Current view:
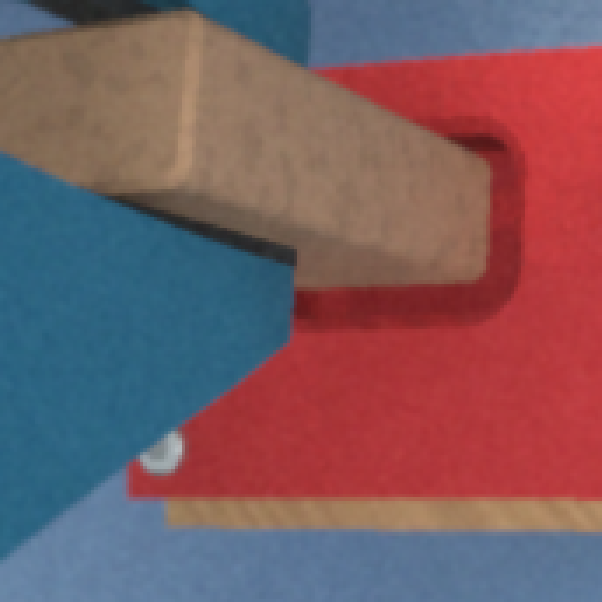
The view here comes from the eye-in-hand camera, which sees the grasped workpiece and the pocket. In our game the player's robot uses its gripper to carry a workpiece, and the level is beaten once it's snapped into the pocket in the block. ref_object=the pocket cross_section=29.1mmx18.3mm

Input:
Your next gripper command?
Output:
It's lined up and straight, so slide it straight in.
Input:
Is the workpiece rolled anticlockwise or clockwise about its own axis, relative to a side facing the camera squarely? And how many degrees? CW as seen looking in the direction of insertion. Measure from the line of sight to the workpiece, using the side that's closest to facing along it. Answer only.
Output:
19.4° anticlockwise
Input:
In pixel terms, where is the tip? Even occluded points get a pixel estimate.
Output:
(388, 224)
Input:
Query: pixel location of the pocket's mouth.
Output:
(381, 224)
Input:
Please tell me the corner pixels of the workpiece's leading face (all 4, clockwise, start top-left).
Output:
(300, 176), (487, 164), (482, 274), (294, 283)
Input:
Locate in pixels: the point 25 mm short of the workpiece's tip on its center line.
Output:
(266, 181)
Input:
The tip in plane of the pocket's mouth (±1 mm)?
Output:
Yes
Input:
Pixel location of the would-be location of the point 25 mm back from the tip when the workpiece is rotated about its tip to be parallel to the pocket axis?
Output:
(266, 181)
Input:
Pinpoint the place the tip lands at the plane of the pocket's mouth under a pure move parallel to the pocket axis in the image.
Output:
(389, 224)
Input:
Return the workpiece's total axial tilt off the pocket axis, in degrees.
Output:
0.1
